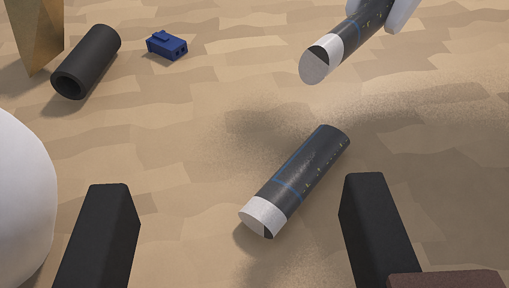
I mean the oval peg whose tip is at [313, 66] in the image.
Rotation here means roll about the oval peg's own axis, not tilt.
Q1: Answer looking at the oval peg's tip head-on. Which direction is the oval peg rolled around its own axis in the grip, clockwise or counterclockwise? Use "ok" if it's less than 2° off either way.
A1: clockwise
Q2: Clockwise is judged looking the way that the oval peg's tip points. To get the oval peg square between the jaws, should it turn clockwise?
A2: yes
